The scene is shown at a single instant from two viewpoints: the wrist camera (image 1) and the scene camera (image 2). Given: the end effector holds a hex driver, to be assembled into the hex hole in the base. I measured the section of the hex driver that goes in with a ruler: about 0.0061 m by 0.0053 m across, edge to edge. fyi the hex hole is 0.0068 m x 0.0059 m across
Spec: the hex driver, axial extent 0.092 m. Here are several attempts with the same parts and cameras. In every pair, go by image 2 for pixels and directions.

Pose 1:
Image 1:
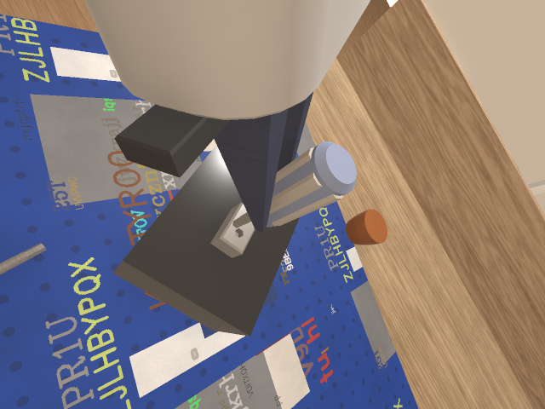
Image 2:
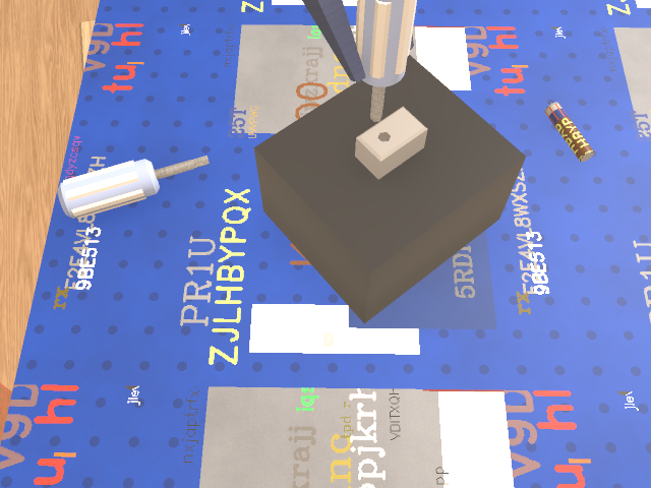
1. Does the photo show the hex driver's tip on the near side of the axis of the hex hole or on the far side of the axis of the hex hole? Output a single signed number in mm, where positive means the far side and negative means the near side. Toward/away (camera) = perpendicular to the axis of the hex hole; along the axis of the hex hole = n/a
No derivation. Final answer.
5

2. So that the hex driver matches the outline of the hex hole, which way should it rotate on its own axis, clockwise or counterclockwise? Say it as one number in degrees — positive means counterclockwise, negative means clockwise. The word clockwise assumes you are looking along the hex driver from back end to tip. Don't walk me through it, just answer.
1

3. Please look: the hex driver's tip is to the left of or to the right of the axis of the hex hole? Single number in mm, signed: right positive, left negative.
-5

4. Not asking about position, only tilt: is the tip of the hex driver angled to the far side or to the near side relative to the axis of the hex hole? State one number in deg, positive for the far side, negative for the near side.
0

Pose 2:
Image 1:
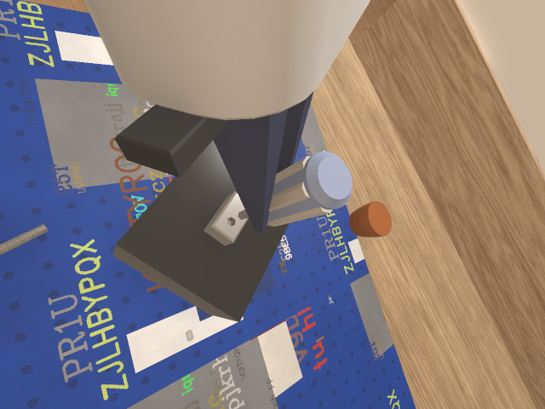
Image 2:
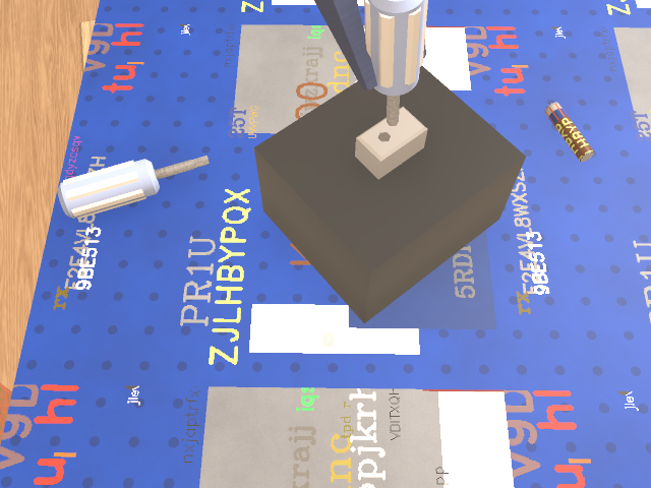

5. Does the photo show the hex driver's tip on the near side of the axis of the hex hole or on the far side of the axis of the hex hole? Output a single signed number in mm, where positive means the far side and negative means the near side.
2

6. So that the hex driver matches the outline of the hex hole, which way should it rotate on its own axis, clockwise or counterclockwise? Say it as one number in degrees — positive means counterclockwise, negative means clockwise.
9

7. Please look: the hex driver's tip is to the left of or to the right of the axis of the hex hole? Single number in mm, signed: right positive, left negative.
3

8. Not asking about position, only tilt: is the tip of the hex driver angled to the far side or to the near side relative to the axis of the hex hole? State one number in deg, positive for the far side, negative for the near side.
4

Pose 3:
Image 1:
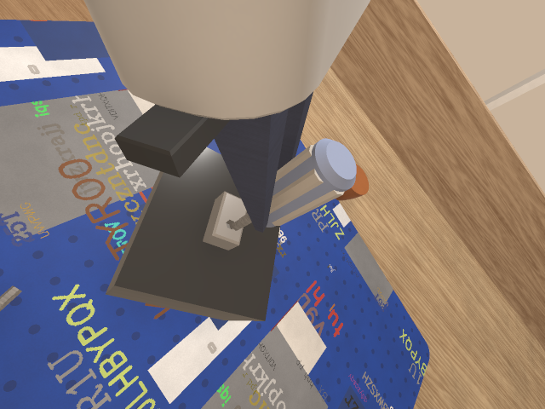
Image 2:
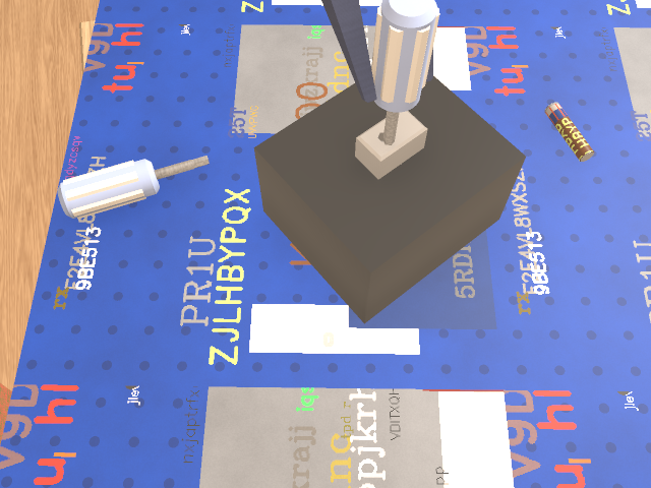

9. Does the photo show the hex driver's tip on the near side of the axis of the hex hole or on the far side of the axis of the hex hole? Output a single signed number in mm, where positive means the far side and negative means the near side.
-3

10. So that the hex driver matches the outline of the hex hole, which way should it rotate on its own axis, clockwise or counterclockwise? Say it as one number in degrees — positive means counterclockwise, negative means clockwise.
16

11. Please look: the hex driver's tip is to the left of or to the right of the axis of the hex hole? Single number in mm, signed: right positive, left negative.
2

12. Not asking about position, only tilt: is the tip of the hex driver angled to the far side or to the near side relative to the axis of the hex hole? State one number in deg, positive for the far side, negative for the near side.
-1

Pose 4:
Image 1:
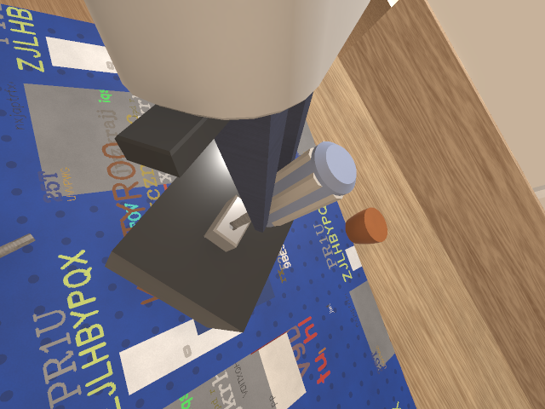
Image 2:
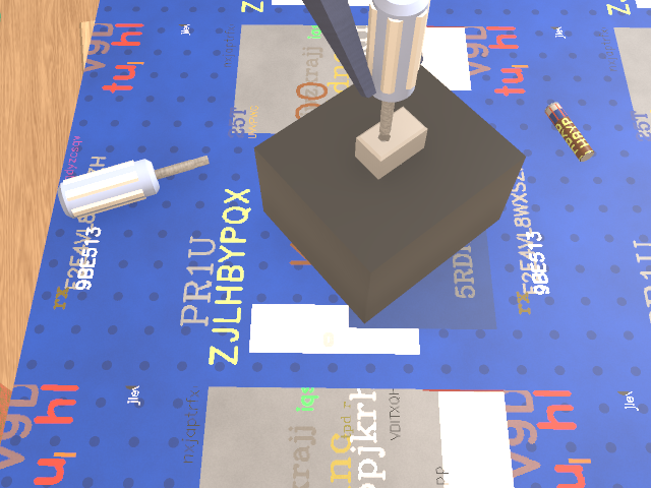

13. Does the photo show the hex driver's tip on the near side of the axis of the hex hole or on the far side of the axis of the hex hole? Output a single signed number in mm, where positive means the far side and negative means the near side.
0

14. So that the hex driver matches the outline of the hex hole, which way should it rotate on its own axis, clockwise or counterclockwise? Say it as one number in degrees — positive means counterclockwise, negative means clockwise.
0

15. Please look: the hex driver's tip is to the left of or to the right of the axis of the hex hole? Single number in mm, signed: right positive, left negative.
0

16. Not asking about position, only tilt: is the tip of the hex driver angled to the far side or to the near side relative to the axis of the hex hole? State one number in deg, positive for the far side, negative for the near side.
0

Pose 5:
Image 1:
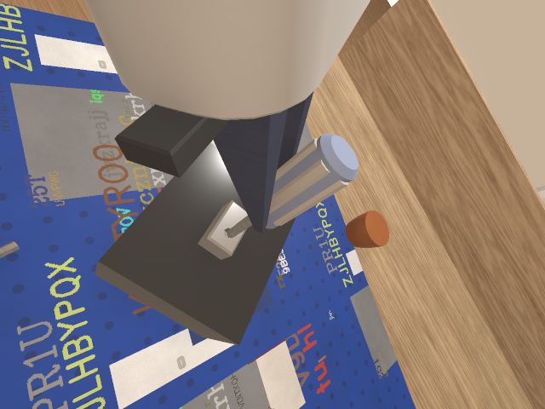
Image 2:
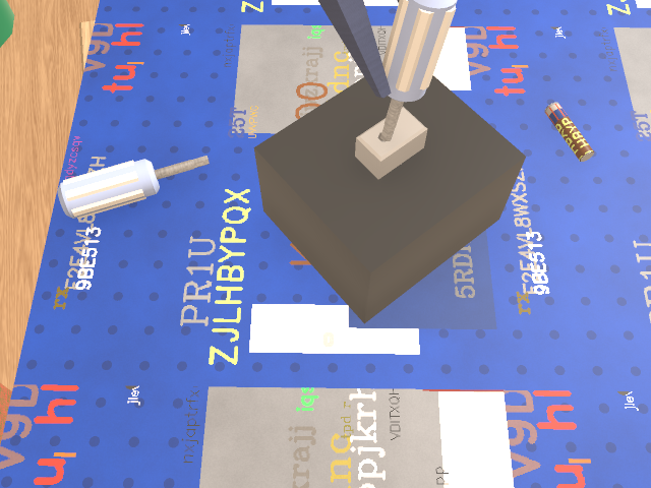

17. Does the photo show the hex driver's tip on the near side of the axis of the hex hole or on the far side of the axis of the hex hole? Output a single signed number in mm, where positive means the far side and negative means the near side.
-1

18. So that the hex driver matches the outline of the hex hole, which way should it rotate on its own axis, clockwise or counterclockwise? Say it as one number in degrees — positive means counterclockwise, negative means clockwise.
0

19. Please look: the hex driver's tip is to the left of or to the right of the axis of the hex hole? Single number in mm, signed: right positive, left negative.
1

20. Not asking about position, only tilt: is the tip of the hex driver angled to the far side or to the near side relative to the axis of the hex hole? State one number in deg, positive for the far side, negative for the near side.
-8
